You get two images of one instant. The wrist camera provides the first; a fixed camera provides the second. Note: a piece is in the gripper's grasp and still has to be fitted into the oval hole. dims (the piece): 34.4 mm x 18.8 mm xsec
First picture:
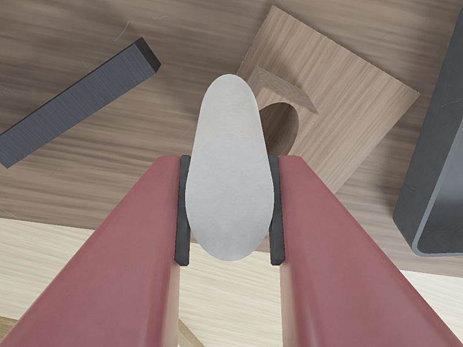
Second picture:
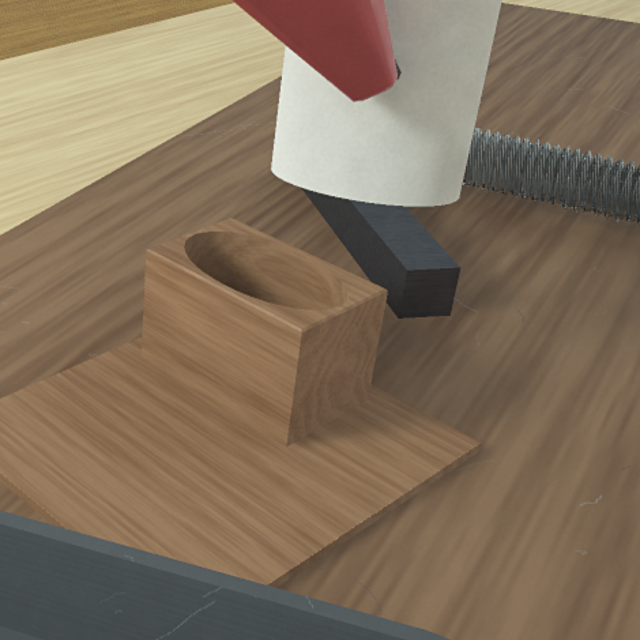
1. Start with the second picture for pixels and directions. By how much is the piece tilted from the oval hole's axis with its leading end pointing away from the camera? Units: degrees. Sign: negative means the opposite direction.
-1

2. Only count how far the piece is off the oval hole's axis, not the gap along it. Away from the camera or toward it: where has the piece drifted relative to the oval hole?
Away from it

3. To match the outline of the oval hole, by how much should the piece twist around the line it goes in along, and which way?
Clockwise, 27°.

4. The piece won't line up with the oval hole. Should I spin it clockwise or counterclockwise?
Spin it 27° clockwise.
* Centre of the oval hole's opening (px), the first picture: [263, 145]
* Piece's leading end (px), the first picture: [229, 129]
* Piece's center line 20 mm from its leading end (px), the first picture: [229, 163]
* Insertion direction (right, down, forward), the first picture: [-0.02, -0.56, 0.83]
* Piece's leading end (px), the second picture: [362, 181]
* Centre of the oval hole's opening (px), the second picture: [263, 268]
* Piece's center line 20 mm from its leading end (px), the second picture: [380, 75]
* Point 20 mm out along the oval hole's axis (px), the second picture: [274, 168]
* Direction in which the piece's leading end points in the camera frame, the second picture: [-0.01, 0.86, 0.51]
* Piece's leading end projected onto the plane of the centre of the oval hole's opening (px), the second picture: [351, 253]
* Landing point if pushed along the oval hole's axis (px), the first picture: [228, 110]
